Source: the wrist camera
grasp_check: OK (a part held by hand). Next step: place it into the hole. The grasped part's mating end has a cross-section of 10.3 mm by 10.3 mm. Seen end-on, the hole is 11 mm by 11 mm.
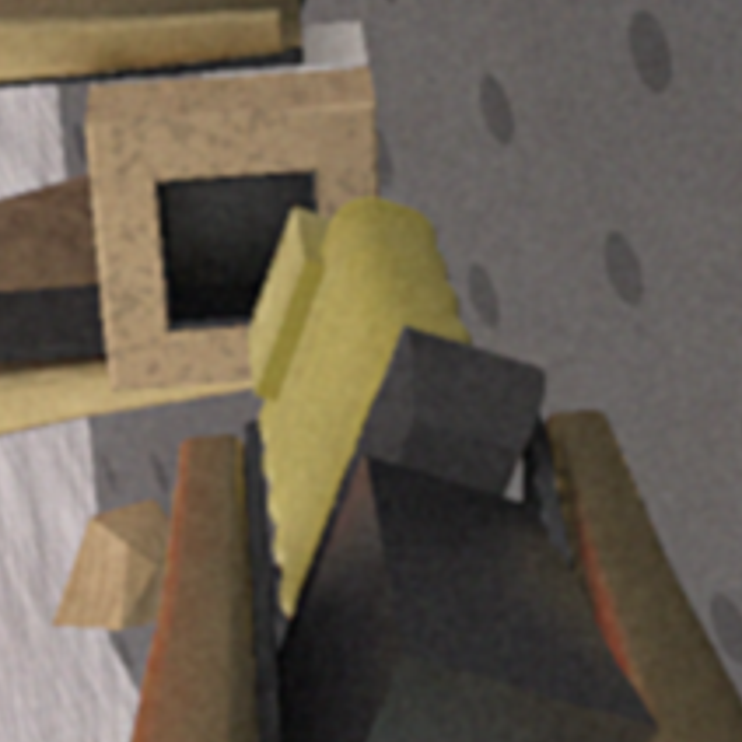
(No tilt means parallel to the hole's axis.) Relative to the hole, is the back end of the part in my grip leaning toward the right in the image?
Yes
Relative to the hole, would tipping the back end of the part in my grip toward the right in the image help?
No
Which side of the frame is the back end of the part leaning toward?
Right
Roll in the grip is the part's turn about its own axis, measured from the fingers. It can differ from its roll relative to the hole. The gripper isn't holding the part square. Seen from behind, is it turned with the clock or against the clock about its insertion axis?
It's turned with the clock.
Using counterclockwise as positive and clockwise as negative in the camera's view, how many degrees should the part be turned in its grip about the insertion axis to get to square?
+22.7°
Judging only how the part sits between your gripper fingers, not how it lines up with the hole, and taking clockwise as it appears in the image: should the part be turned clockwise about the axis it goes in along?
No
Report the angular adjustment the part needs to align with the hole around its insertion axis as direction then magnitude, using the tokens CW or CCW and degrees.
CCW 22.7
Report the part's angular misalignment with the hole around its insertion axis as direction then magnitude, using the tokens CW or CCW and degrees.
CW 22.7
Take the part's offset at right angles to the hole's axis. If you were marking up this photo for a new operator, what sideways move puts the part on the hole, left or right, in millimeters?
Left, 7 mm
